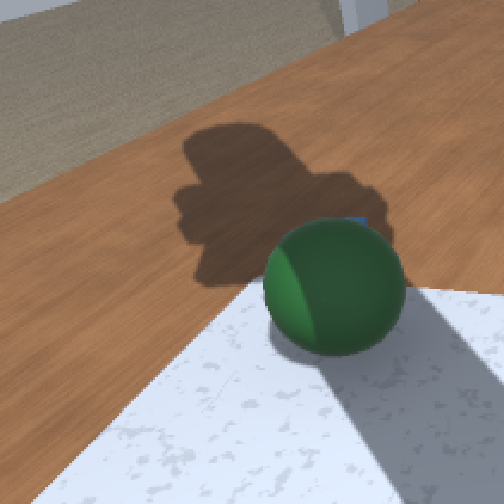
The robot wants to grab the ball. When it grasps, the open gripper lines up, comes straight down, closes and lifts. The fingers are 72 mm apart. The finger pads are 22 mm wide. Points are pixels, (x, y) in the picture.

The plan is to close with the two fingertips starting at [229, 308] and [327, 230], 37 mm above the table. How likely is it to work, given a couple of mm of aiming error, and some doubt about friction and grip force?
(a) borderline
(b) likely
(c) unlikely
a
